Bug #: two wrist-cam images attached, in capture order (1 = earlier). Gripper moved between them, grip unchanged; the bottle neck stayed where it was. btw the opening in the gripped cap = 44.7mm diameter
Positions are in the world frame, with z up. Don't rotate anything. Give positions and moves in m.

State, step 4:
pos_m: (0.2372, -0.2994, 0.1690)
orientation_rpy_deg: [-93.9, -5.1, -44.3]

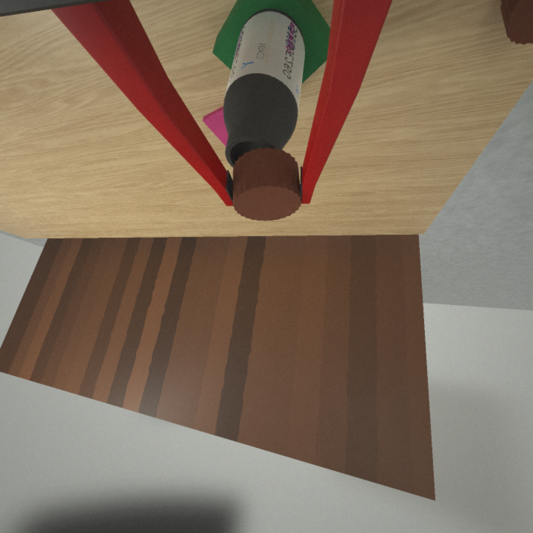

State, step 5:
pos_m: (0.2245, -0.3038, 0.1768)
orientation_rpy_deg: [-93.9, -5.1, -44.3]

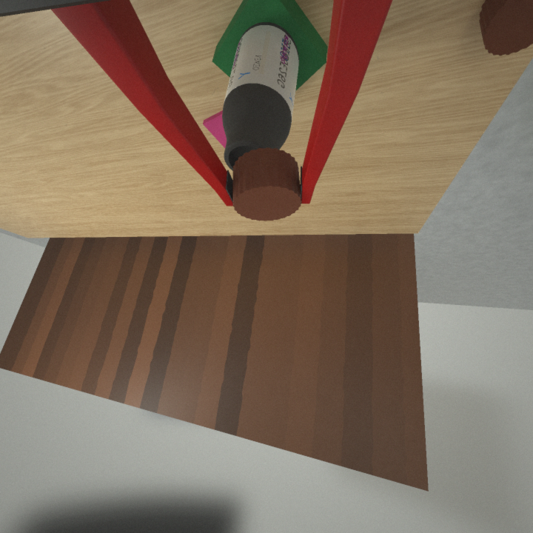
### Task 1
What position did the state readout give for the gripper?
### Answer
(0.2245, -0.3038, 0.1768)
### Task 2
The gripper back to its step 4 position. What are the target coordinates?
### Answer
(0.2372, -0.2994, 0.1690)
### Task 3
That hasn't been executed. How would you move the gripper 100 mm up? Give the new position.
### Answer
(0.2245, -0.3038, 0.2768)
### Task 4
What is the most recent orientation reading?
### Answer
[-93.9, -5.1, -44.3]
